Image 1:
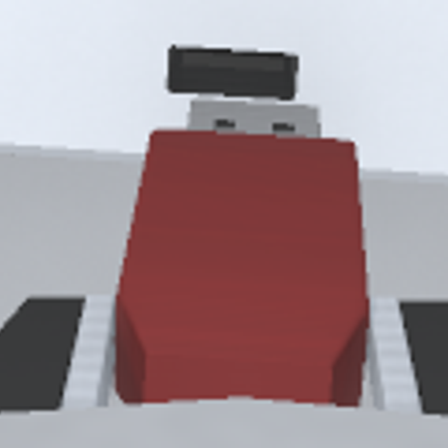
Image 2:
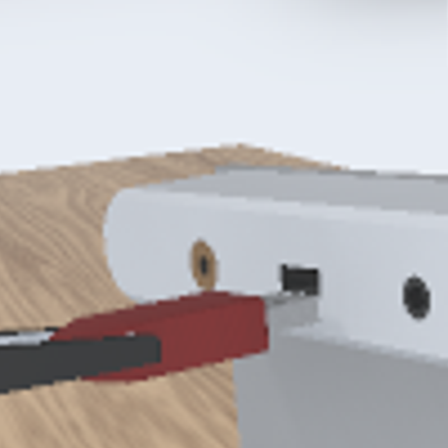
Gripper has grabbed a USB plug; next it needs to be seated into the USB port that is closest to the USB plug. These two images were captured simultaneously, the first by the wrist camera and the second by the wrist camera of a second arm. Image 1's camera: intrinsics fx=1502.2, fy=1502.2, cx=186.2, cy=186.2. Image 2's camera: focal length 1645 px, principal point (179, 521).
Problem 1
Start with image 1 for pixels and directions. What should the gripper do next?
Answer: Shift the USB plug 2.2 mm left and 4.1 mm to the near side. Then guide it straight in.
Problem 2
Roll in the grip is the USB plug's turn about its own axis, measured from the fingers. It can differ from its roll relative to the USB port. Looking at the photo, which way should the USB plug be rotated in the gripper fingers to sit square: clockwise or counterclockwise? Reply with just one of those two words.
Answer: counterclockwise
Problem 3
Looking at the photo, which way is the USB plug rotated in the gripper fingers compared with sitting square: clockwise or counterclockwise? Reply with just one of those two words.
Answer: clockwise
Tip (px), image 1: (254, 123)
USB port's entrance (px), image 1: (232, 73)
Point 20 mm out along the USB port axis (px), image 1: (228, 164)
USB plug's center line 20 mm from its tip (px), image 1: (247, 222)
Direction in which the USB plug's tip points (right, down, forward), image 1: [0.07, -0.45, 0.89]
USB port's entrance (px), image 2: (300, 280)
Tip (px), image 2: (299, 306)
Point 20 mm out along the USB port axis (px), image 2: (204, 300)
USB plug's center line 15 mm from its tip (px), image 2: (227, 322)
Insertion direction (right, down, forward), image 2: [0.85, -0.24, 0.47]
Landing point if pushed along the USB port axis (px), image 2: (309, 304)
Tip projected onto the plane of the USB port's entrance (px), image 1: (254, 114)
